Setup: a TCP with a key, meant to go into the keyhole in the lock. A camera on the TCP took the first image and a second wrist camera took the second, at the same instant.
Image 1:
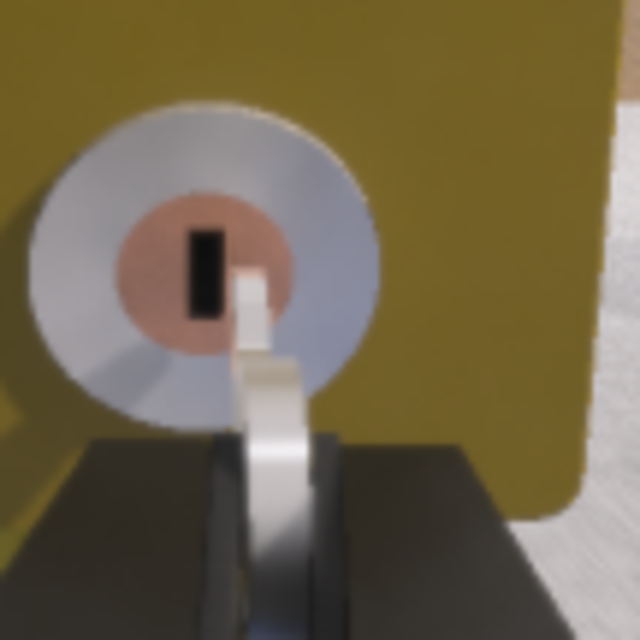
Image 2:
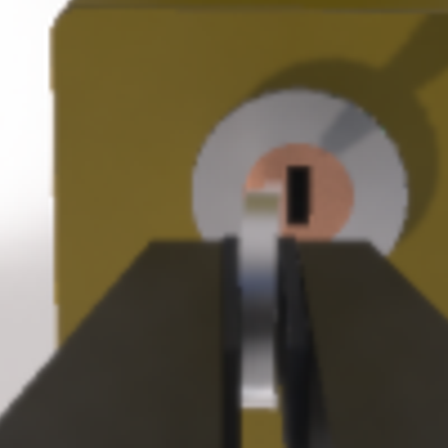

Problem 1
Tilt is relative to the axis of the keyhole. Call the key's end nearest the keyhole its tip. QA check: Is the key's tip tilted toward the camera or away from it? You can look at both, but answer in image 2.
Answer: The tip is tilted 2° away from the camera.
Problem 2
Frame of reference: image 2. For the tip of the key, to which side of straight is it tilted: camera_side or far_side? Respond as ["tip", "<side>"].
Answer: ["tip", "far_side"]
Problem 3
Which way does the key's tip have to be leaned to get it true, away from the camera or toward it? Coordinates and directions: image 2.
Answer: Toward
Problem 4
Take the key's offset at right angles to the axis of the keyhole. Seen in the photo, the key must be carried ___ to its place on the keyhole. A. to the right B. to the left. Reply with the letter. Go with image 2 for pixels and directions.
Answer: A
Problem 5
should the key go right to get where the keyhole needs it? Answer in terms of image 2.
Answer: yes
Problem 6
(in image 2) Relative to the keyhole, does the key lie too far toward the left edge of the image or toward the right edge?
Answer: It lies too far toward the left edge.
